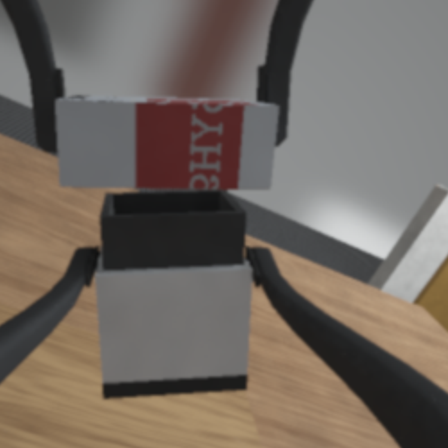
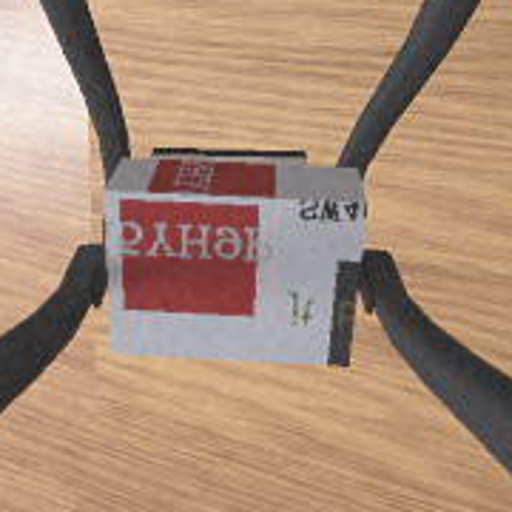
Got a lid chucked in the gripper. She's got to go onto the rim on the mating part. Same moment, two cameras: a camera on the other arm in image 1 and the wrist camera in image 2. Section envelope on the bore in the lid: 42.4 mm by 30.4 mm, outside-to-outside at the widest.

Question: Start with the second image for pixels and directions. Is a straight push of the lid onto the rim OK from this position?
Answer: No. Tilt the lid's tail end 2 degrees right, pivoting on its leading end. Shift the lid 2.6 mm left and 20.9 mm to the far side. Then slide it straight on.

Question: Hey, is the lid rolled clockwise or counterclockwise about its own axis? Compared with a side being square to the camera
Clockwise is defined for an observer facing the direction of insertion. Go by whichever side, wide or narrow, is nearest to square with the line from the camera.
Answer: Counterclockwise
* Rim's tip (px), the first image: (169, 201)
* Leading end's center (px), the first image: (162, 174)
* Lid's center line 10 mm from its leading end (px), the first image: (163, 134)
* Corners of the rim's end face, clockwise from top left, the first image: (105, 192), (226, 189), (246, 212), (99, 217)
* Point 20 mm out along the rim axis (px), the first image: (169, 135)
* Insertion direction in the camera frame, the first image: [0.01, 0.95, 0.32]
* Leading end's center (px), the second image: (237, 240)
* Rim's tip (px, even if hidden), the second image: (222, 295)
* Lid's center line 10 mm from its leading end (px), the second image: (234, 262)
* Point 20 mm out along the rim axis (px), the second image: (219, 343)
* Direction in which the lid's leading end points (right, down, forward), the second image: [0.05, -0.41, 0.91]
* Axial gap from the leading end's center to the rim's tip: 12.8 mm
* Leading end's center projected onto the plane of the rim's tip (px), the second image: (238, 215)
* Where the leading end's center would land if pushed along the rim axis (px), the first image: (163, 222)
